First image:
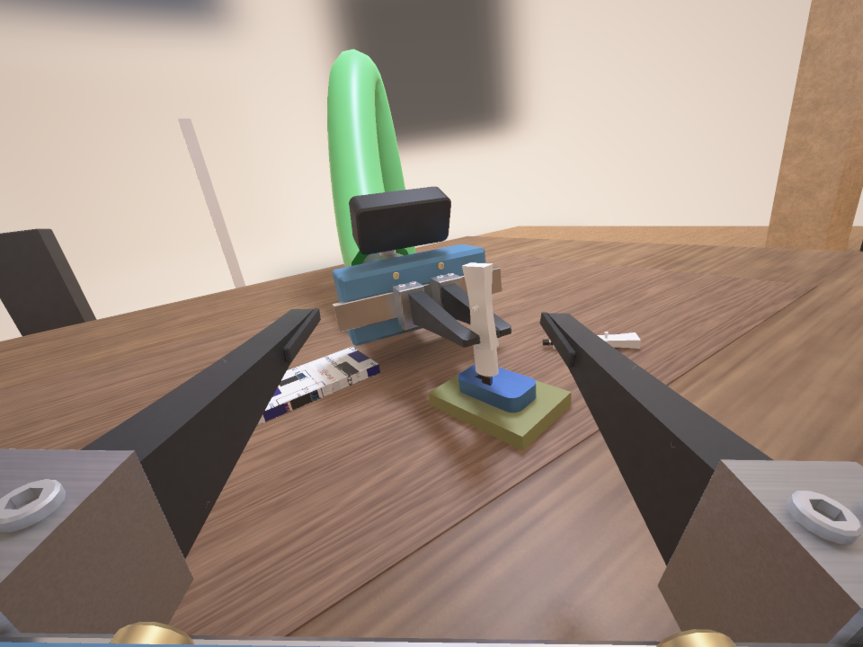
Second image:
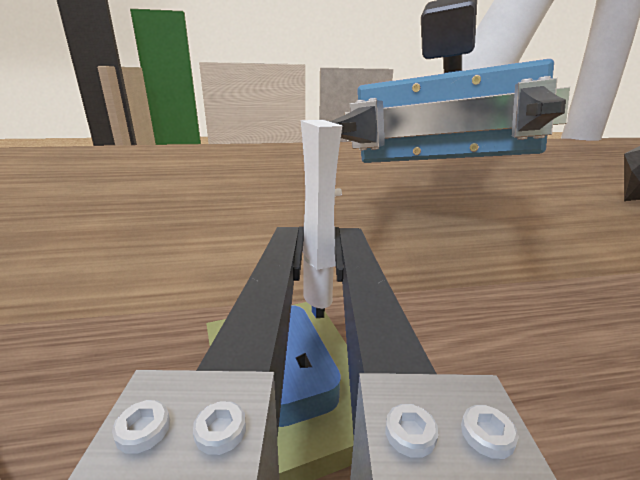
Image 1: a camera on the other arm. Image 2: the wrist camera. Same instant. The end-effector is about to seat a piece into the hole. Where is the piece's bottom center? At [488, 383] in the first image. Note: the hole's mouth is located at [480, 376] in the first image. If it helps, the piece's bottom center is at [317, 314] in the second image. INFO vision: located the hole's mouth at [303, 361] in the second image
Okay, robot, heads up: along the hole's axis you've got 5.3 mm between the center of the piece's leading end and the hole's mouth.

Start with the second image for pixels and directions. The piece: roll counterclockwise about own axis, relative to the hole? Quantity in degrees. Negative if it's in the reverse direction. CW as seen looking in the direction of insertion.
+2
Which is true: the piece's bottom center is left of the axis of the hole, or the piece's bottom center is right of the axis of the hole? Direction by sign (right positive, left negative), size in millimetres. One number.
+4.6
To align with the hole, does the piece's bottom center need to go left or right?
Left
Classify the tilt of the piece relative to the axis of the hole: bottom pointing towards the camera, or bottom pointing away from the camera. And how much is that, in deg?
0°
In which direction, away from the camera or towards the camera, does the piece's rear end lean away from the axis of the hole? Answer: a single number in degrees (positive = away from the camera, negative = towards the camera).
0
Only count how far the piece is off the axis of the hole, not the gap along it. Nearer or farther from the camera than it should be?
farther
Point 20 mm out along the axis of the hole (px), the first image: [477, 345]
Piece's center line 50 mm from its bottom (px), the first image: [479, 292]
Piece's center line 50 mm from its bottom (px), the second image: [319, 171]
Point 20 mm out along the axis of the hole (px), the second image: [302, 308]
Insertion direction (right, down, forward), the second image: [-0.02, 0.90, 0.43]
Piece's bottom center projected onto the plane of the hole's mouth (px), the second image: [317, 326]
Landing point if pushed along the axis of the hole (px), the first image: [488, 392]
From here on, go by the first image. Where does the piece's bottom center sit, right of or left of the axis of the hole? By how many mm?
Right, 3.7 mm
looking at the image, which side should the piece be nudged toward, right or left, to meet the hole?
left
